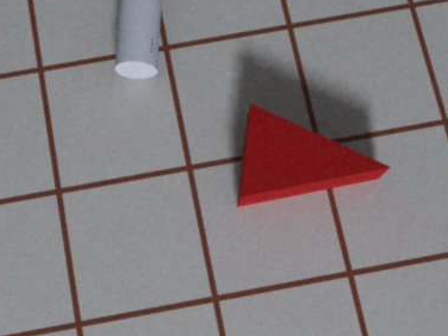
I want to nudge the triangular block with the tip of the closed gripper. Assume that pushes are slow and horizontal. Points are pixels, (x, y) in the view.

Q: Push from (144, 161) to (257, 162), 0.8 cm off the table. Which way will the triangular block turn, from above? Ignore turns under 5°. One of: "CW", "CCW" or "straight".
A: straight
